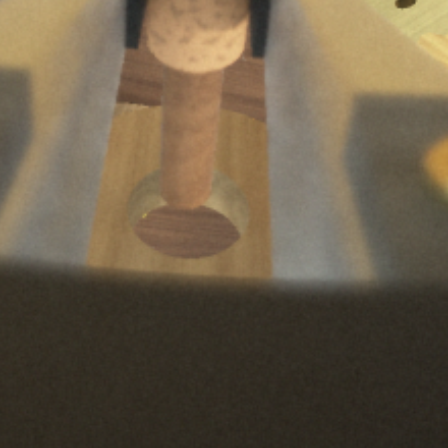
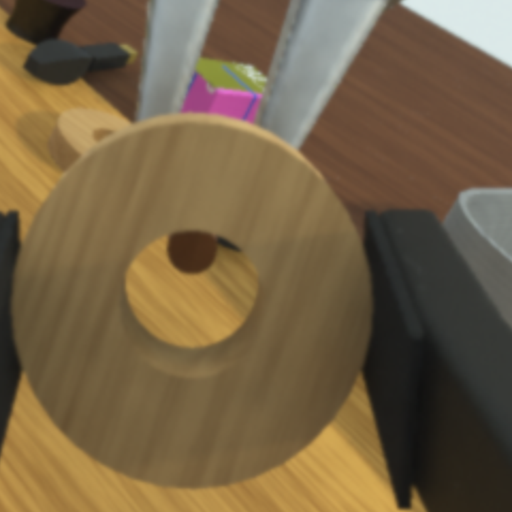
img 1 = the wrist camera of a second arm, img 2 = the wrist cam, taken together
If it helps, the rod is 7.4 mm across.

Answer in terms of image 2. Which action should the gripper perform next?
It's lined up and straight, so slide it straight on.

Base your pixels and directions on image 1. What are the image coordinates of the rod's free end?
(185, 188)

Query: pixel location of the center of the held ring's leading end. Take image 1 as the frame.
(188, 209)

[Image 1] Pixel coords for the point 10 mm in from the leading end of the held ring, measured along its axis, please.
(185, 246)

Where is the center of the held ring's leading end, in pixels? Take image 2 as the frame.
(191, 279)

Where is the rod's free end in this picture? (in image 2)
(192, 249)

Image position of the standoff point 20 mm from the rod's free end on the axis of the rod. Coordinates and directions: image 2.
(192, 293)

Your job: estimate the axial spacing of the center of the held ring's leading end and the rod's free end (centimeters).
0.73

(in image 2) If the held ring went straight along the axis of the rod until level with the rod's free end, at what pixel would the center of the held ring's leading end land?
(191, 264)

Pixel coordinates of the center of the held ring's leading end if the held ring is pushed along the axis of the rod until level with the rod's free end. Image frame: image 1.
(190, 178)
